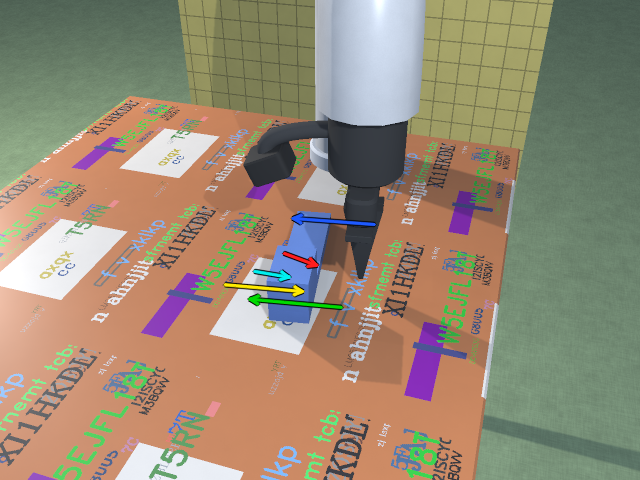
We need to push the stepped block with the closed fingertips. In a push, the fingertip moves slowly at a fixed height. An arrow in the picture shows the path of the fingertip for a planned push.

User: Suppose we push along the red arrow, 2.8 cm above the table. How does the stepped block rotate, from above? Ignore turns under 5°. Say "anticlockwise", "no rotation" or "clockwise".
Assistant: no rotation
